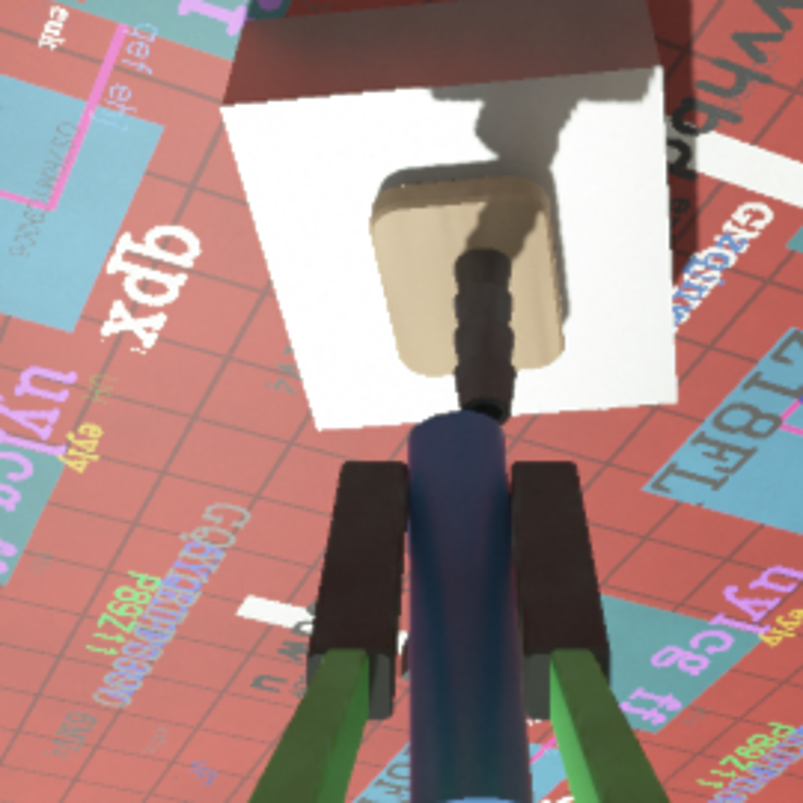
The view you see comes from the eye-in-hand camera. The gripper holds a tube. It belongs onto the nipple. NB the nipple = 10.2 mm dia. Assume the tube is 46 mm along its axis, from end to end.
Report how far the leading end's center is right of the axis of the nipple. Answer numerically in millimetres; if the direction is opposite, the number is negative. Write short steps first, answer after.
Leading end at (456, 437), nipple at (485, 413)
Gap along the axis ≈ 2.6 mm
Pushed straight on, it lands at (456, 421)
Its miss has a component of 29.5 px left
Scale that way ≈ 6.49 px/mm
Offset = 29.5 / 6.49 = 4.5 mm
Final answer: -4.5
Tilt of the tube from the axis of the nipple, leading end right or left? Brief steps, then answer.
Leading end at (456, 437)
30 mm back along its center line: (465, 666)
If it were straight, that would be at (455, 662)
The difference has a component of 10.1 px right
At about 7.72 px/mm, that's 10.1 / 7.72 = 1.3 mm
Its rear end leans asin(1.3 / 30) = 2° that way, so its leading end points left
Final answer: Left
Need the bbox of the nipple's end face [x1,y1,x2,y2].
[459, 397, 511, 428]
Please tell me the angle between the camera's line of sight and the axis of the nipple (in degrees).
57
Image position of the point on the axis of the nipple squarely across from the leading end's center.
(486, 429)
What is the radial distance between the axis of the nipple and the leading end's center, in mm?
4.9
